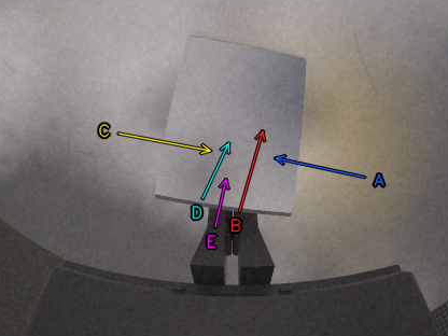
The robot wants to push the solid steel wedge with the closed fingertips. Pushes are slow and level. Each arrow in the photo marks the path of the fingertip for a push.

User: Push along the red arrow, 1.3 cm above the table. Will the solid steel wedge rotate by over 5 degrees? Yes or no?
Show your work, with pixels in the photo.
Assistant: The push goes from (239, 211) to (262, 131).
In the photo, it goes mostly up.
The center of mass is at (233, 129).
The push's line passes right of the center of mass.
Pushing up, right of the center of mass, turns it counterclockwise.
Answer: Yes
